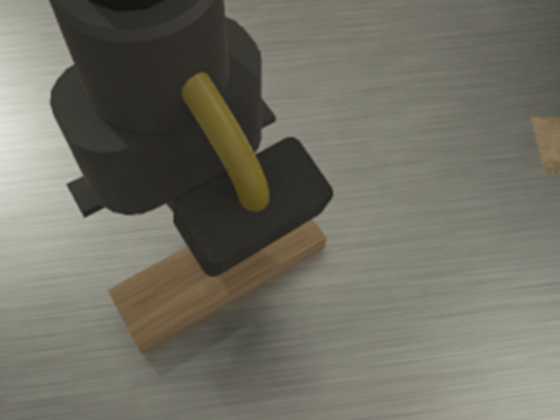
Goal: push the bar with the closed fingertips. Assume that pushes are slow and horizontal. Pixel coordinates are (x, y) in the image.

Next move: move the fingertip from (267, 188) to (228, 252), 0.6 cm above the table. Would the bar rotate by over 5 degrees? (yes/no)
yes
